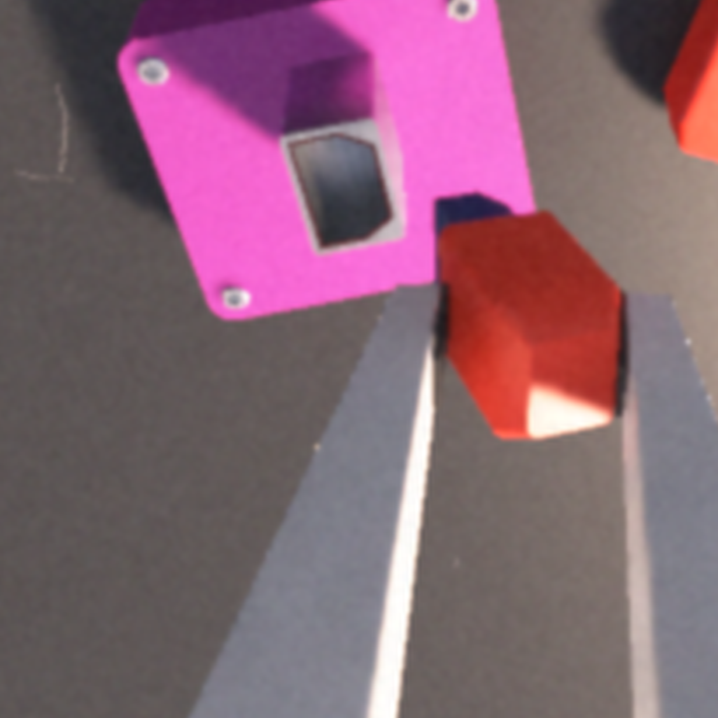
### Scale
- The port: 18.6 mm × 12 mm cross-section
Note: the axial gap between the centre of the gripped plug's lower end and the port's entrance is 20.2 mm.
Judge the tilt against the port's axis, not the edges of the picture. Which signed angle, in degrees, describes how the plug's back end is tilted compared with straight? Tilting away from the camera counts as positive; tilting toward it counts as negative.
-4°

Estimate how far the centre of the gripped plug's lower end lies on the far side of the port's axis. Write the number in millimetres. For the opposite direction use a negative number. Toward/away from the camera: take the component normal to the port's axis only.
-1

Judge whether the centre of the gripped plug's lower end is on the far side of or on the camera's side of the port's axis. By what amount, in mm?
1 mm to the camera's side

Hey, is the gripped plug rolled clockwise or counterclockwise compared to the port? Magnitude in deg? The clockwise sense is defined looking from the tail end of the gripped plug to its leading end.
11° clockwise

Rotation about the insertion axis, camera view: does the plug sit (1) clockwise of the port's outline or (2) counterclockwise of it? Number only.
1

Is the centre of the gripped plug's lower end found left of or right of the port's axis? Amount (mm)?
19 mm right

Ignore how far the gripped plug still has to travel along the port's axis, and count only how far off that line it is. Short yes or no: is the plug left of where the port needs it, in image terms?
No

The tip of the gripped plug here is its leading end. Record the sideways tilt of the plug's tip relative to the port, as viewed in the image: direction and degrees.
Left, 15°

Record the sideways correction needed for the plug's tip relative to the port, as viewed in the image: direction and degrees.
Right, 15°
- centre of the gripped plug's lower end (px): (470, 247)
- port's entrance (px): (344, 189)
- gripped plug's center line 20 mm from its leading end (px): (518, 310)
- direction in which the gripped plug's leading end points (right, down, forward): [-0.34, -0.49, 0.80]
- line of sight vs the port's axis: 29°
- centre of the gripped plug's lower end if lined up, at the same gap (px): (341, 255)
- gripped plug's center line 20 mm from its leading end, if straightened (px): (479, 323)
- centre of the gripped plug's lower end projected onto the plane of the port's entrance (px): (462, 182)
